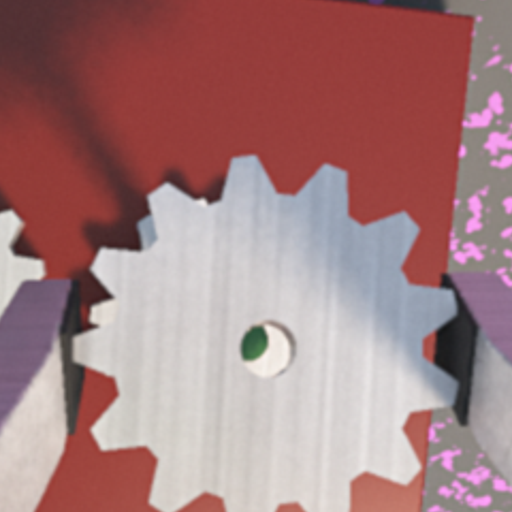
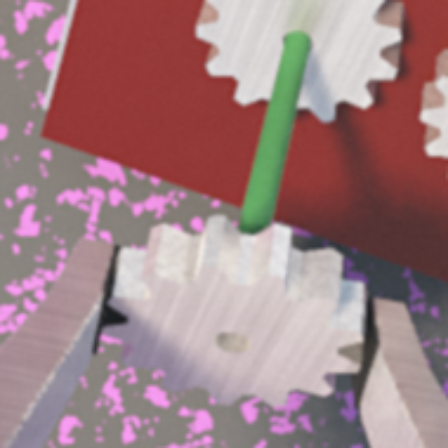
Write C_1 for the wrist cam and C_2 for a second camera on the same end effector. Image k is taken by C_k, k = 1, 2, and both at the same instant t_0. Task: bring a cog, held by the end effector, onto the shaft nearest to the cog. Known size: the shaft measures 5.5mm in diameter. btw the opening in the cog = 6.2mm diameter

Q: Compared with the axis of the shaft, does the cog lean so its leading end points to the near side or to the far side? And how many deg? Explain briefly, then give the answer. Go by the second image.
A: Leading end at (239, 294)
10 mm back along its center line: (231, 346)
If it were straight, that would be at (228, 341)
The difference has a component of 4.8 px to the far side
At about 3.88 px/mm, that's 4.8 / 3.88 = 1.2 mm
Its rear end leans asin(1.2 / 10) = 7° that way, so its leading end points to the near side
So: Near side, 7°
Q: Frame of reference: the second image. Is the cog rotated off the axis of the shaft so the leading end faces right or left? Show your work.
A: Leading end at (239, 294)
10 mm back along its center line: (231, 346)
If it were straight, that would be at (228, 341)
The difference has a component of 4.5 px right
At about 6.29 px/mm, that's 4.5 / 6.29 = 0.7 mm
Its rear end leans asin(0.7 / 10) = 4° that way, so its leading end points left
So: Left
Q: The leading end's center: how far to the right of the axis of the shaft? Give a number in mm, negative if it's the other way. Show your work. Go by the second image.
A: Leading end at (239, 294), shaft at (252, 233)
Gap along the axis ≈ 14.2 mm
Pushed straight on, it lands at (253, 233)
Its miss has a component of 0.6 px right
Scale that way ≈ 5.79 px/mm
Offset = 0.6 / 5.79 = 0.1 mm
So: 0.1
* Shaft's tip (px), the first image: (248, 340)
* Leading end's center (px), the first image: (263, 351)
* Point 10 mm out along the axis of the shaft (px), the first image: (258, 346)
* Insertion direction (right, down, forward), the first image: [-0.11, -0.10, 0.99]
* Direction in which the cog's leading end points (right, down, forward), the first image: [-0.03, 0.02, 1.00]
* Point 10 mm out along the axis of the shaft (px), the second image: (242, 276)
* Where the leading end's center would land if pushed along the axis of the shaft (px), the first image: (247, 341)
